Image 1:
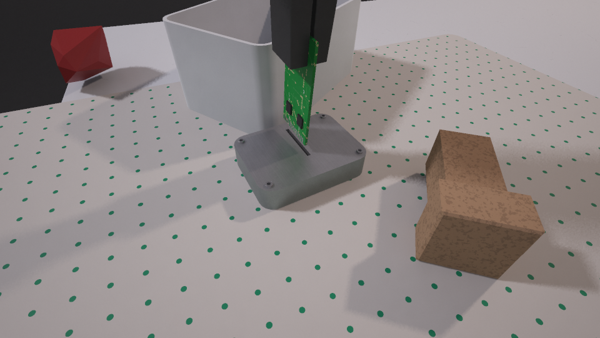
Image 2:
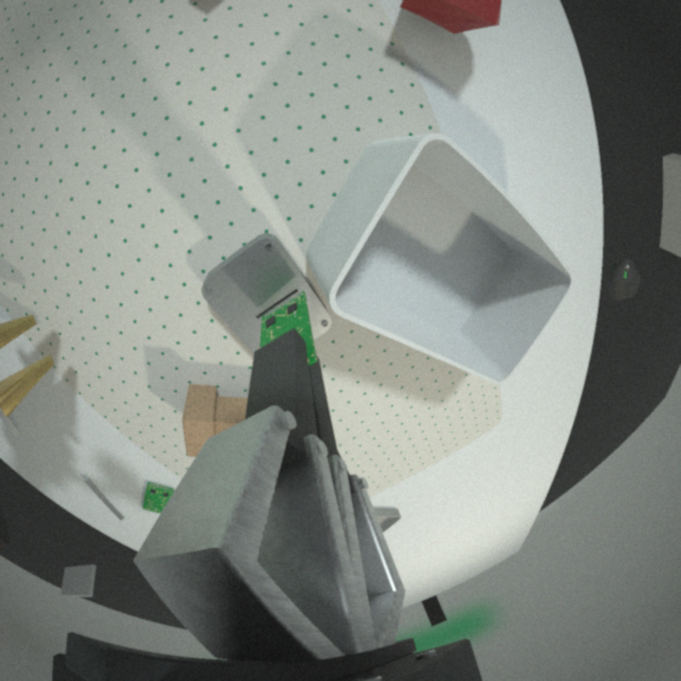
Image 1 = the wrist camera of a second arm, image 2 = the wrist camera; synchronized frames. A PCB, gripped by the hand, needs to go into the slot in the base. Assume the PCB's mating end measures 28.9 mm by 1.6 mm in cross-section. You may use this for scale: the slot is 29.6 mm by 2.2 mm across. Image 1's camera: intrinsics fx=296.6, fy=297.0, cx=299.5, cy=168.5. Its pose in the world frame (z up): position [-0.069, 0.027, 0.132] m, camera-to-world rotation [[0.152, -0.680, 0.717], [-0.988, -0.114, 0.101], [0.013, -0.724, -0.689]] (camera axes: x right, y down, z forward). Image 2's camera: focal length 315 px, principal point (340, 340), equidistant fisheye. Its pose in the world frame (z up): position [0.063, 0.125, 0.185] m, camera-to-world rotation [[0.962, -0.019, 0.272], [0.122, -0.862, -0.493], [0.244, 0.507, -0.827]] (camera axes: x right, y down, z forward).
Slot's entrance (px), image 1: (297, 141)
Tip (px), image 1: (294, 130)
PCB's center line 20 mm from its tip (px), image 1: (296, 104)
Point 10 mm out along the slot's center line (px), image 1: (297, 128)
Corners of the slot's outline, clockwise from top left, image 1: (285, 129), (288, 128), (310, 154), (307, 155)
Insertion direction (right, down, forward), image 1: [-0.01, 0.72, 0.69]
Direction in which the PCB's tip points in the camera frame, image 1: [-0.07, 0.67, 0.74]
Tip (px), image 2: (283, 304)
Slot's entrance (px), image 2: (276, 304)
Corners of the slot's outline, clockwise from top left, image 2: (255, 316), (296, 288), (298, 291), (257, 319)
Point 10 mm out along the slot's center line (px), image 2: (278, 311)
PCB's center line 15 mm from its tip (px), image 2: (283, 317)
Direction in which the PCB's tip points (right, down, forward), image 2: [-0.17, -0.56, 0.81]
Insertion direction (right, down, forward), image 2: [-0.24, -0.51, 0.83]
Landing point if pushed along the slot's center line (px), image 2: (282, 300)
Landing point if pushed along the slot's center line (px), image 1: (294, 138)
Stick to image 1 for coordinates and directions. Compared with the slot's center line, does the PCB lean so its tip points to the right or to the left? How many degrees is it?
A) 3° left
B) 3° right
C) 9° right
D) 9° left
A
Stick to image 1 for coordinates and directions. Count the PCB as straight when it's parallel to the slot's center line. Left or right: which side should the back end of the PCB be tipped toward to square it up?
Left
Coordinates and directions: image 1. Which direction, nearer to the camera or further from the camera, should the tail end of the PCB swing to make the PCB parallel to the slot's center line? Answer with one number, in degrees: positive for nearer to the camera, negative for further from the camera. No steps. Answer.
-4
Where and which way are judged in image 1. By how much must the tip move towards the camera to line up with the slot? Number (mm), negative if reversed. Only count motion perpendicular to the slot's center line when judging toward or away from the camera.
3
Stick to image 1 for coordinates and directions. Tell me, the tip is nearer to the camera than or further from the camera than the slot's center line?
Further
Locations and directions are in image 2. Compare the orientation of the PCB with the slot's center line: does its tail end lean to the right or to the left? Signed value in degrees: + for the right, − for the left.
-5
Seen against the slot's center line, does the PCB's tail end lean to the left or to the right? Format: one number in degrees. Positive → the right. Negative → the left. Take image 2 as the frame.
-5
